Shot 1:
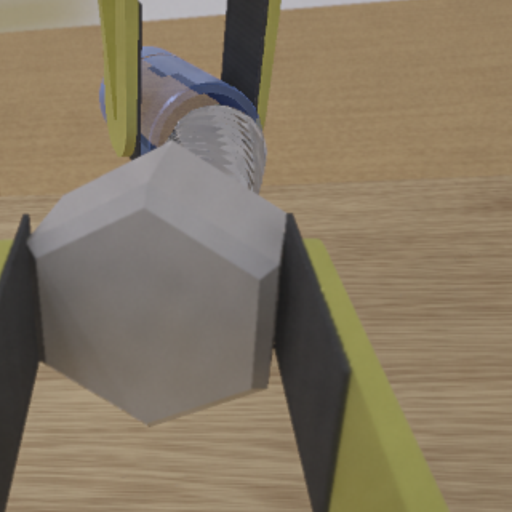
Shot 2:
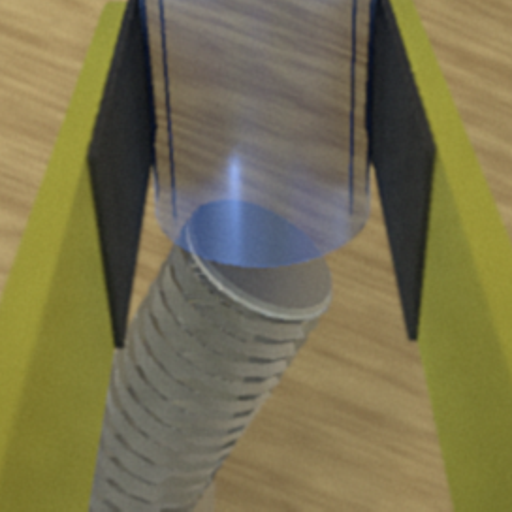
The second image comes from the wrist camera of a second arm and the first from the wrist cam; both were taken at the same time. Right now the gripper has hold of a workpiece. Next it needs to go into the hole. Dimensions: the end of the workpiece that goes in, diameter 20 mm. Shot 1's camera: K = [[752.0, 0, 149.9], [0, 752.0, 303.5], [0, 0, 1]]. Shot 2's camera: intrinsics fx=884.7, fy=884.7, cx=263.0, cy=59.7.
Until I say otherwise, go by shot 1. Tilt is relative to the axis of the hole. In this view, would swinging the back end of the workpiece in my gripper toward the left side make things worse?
Yes

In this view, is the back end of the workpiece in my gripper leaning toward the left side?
Yes

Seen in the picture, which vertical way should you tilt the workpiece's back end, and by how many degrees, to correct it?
Up, 3°

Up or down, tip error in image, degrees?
Up 3°

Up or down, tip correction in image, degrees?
Down 3°
